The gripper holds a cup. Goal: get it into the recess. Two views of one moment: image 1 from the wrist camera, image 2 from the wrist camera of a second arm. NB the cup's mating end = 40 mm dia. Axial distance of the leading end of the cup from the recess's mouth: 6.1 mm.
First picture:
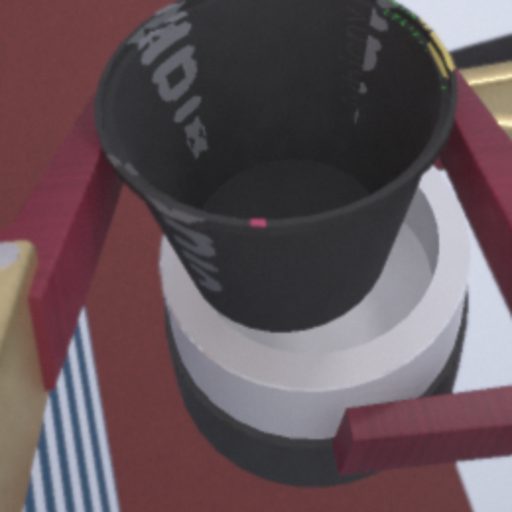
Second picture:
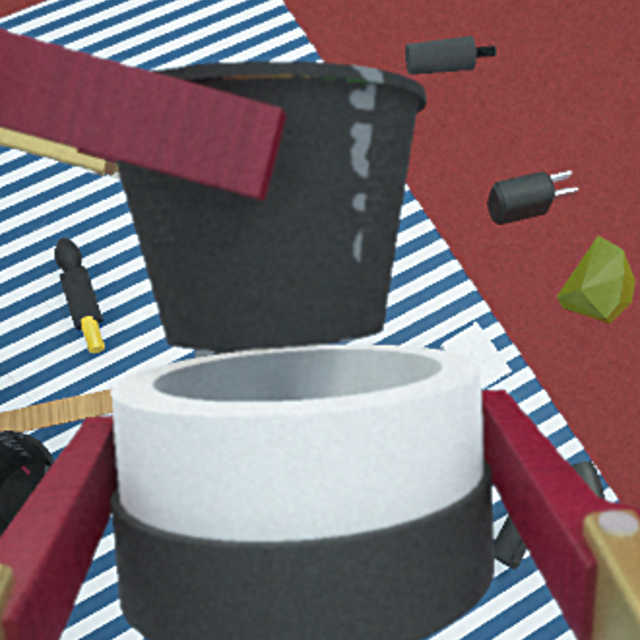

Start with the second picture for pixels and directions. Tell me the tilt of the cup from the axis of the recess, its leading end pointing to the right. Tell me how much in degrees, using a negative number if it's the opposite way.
0
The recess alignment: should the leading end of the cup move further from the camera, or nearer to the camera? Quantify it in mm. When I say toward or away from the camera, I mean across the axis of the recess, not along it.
nearer, 6 mm
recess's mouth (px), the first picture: [316, 232]
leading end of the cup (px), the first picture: [288, 236]
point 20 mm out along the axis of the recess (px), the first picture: [315, 168]
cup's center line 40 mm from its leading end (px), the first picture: [280, 88]
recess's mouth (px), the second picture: [299, 370]
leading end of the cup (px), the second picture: [277, 334]
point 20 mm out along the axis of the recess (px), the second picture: [293, 259]
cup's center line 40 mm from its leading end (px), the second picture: [264, 117]
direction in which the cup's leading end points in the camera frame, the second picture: [0.05, 0.99, 0.09]
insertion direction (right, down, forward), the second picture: [0.05, 0.99, 0.09]
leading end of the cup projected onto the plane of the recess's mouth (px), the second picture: [279, 366]
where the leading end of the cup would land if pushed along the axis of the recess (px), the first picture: [290, 254]
